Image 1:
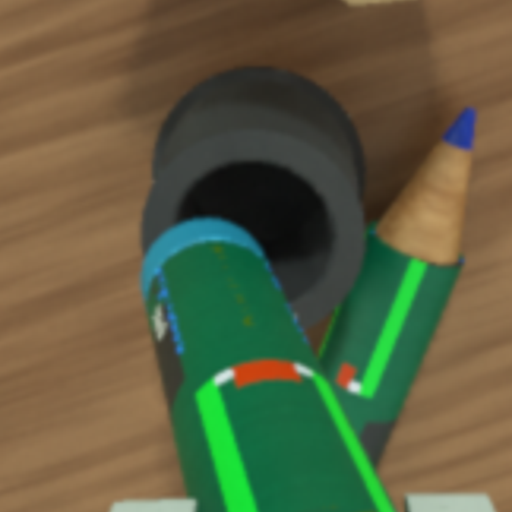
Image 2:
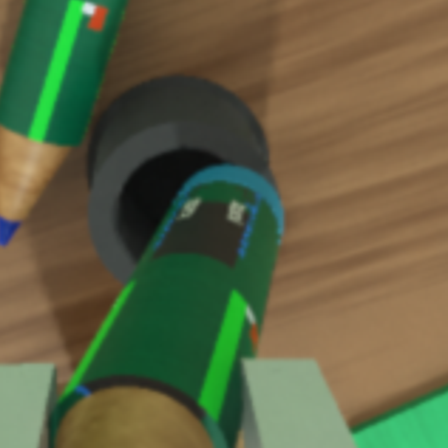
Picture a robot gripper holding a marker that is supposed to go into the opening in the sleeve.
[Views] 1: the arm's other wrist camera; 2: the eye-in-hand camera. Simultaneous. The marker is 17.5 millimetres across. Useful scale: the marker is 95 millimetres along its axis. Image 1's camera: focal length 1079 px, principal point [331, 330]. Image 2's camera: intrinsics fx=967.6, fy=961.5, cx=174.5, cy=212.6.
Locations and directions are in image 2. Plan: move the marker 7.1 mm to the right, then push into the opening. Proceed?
Not yet. That move goes the wrong way. Tilt the marker's tail end 12° to the right, pivoting on its leading end. Shift the marker 7.1 mm to the left. Then slide it straight in.
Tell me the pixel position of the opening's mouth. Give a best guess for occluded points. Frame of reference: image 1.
[253, 239]
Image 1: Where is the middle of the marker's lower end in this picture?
[203, 276]
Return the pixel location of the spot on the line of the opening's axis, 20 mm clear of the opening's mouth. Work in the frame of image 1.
[248, 294]
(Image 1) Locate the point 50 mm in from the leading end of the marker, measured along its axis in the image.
[271, 462]
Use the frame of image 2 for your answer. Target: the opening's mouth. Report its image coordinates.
[184, 215]
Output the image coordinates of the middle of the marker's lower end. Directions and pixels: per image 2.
[229, 216]
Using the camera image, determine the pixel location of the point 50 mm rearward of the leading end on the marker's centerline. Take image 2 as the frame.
[174, 356]
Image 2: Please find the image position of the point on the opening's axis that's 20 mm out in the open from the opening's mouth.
[190, 257]
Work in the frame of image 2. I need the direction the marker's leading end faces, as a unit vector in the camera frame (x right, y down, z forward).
[0.17, -0.31, 0.93]
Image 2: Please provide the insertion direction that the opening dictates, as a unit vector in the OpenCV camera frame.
[-0.03, -0.31, 0.95]
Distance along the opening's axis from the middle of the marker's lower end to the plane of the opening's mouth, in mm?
7.8 mm
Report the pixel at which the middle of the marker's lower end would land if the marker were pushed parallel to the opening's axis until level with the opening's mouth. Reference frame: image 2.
[225, 201]
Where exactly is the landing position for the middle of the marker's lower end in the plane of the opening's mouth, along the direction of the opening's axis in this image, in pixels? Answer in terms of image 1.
[207, 255]
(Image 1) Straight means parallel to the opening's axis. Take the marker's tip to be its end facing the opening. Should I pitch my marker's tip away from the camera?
No.
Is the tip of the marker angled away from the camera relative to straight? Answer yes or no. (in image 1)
yes
